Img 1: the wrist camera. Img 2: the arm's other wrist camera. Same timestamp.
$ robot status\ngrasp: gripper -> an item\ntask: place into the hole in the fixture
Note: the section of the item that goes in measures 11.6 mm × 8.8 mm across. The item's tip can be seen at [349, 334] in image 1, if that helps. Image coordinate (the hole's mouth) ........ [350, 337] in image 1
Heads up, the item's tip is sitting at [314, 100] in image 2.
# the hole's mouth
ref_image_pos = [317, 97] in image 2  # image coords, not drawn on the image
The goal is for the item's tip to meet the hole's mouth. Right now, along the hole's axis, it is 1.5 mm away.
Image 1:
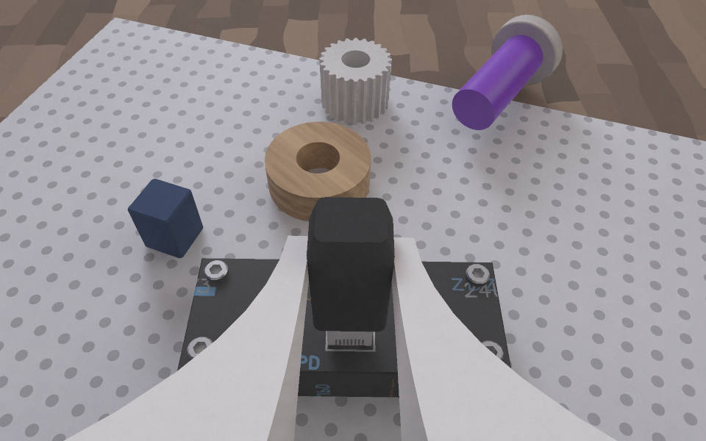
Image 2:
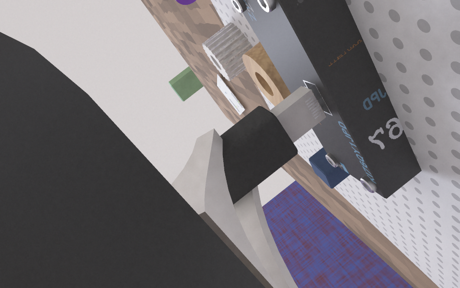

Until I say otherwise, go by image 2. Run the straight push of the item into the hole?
Yes. It's lined up and straight, so slide it straight in.
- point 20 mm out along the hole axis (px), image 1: [351, 300]
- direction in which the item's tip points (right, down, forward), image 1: [-0.01, 0.62, 0.79]
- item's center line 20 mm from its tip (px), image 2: [267, 137]
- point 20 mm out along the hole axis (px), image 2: [270, 134]
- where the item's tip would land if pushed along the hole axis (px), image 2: [317, 98]
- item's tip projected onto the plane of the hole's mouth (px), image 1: [349, 336]
